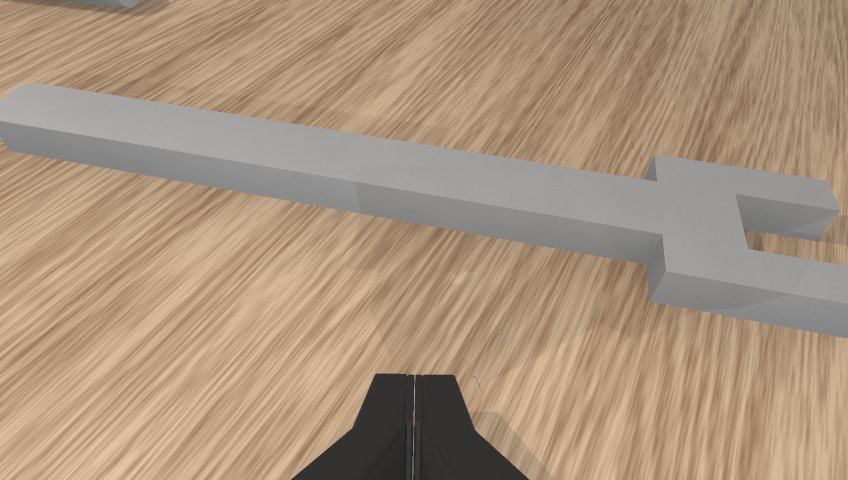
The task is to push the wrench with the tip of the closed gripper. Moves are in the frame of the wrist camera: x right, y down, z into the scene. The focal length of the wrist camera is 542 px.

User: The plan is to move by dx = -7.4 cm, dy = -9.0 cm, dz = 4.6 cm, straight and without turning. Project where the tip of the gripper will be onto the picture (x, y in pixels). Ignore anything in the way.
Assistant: (189, 86)

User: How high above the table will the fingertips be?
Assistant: 3.2 cm

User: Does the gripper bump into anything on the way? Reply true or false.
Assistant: false

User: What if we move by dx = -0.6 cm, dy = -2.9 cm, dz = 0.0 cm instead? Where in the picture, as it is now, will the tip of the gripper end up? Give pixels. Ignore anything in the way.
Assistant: (388, 284)
